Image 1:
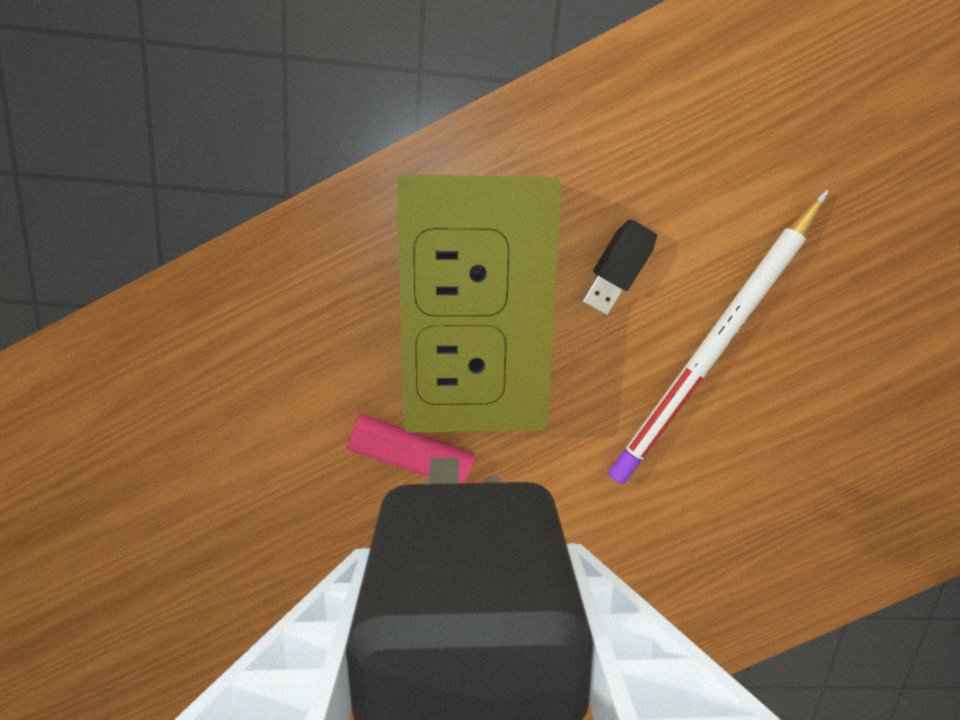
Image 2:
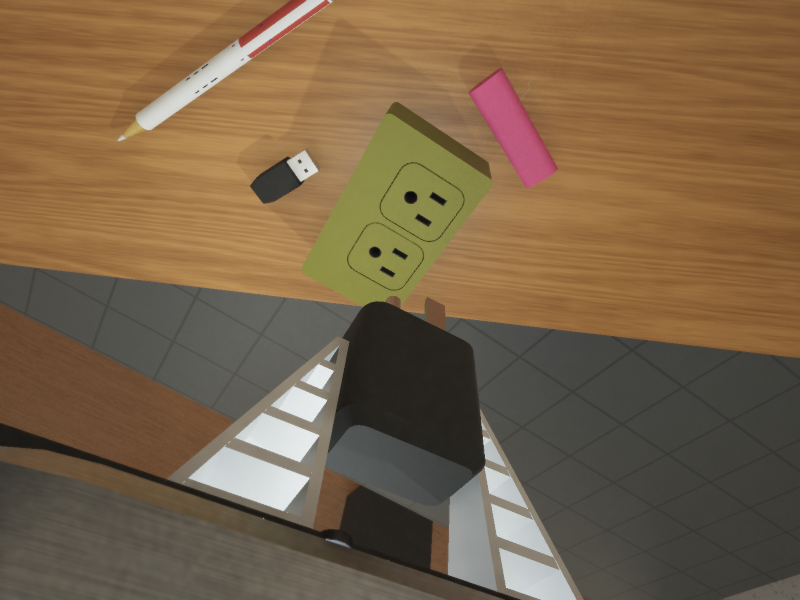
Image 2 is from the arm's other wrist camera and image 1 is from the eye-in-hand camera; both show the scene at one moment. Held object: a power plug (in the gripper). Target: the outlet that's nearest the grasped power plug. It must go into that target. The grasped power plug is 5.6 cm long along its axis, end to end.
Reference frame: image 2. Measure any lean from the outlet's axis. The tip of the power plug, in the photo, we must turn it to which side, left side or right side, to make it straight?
right

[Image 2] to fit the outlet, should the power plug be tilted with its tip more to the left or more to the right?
right

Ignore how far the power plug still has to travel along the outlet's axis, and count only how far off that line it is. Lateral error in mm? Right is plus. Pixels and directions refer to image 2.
2.4 mm

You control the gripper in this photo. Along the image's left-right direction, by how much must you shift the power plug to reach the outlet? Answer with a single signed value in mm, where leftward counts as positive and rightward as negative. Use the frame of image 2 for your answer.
+2.4 mm

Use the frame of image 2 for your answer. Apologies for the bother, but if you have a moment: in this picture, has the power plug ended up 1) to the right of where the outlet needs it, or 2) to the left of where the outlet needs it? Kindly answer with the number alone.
1
